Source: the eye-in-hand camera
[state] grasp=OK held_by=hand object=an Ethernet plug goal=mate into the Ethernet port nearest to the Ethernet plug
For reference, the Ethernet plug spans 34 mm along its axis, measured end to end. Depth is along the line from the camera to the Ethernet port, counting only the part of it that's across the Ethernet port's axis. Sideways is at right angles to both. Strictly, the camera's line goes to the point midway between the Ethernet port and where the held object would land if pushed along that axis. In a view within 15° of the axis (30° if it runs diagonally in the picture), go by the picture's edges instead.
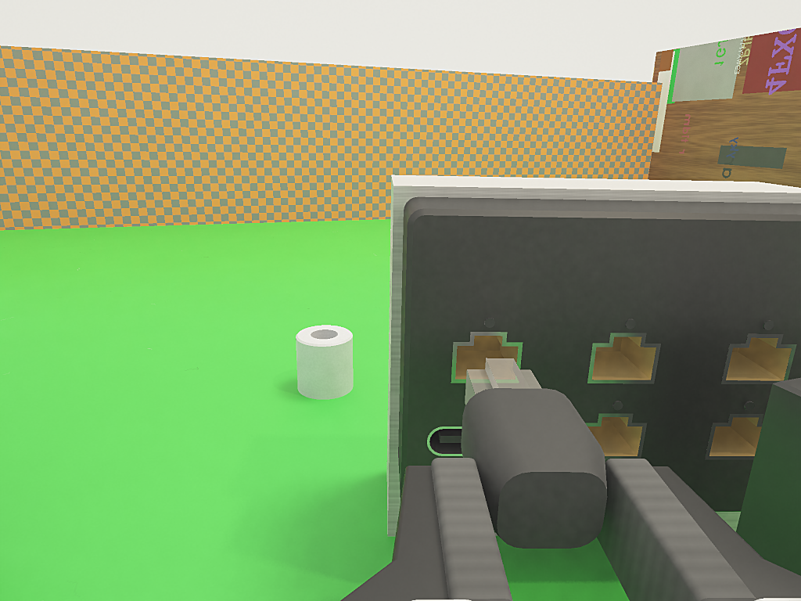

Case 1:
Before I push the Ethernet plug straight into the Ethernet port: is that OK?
Yes. It's lined up and straight, so push it straight in.
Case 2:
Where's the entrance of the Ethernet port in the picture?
(486, 362)
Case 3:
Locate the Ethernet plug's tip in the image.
(497, 385)
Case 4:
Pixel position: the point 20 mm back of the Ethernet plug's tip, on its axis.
(523, 446)
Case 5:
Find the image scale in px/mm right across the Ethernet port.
5.0
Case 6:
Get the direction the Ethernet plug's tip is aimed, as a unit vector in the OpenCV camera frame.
[-0.02, -0.30, 0.95]
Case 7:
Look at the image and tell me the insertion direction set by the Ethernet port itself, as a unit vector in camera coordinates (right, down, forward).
[-0.03, -0.30, 0.95]
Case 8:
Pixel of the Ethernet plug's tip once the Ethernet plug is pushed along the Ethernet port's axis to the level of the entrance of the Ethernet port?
(486, 362)
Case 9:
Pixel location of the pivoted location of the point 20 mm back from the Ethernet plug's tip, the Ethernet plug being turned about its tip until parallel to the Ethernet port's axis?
(524, 446)
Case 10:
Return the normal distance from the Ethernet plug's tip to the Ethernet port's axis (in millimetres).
0
